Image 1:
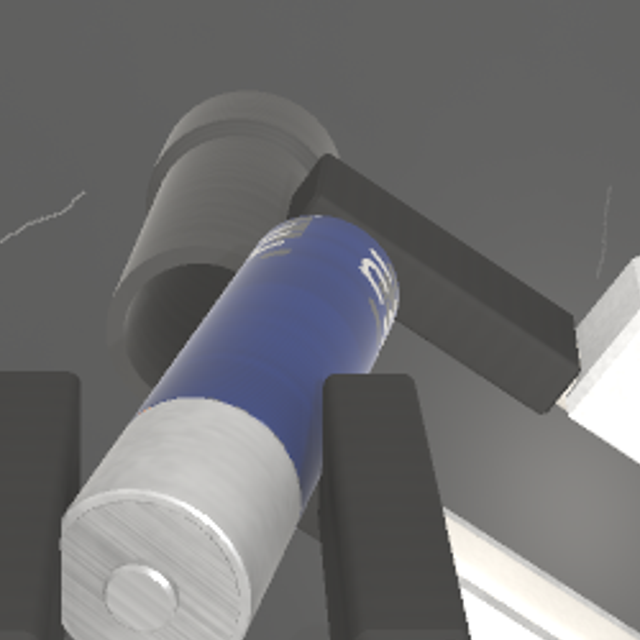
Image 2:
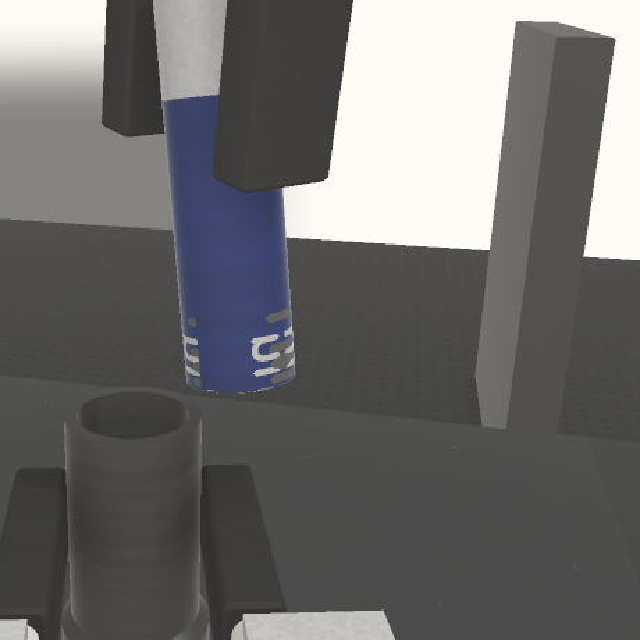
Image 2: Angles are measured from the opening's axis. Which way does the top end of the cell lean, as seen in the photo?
Left
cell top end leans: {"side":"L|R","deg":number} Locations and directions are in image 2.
{"side":"L","deg":5}
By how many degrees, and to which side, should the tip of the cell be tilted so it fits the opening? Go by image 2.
5° to the left
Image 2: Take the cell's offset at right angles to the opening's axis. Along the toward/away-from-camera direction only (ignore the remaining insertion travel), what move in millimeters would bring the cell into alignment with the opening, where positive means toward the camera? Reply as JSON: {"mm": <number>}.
{"mm": -4.3}
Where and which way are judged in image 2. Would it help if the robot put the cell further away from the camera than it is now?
Yes
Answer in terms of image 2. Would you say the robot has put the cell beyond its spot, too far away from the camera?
No
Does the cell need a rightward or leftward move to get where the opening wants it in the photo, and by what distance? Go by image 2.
Leftward, 14.5 mm
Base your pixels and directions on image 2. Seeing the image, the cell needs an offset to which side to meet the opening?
The left
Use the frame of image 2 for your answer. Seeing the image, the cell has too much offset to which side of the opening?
The right
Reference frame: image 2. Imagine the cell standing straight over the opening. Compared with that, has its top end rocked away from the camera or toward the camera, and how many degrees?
Away from the camera, 8 degrees.
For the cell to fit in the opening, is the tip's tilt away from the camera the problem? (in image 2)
No
